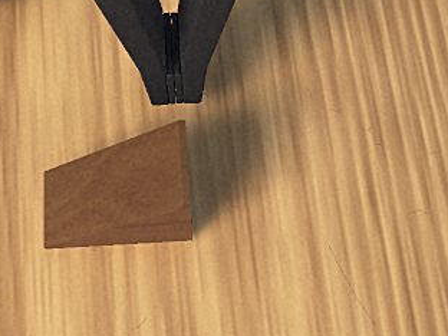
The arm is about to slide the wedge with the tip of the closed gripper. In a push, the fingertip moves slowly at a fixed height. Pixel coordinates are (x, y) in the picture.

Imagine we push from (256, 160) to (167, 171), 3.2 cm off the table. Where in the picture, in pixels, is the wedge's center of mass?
(134, 193)

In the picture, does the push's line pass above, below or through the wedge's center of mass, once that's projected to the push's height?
Through it

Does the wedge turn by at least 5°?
No.
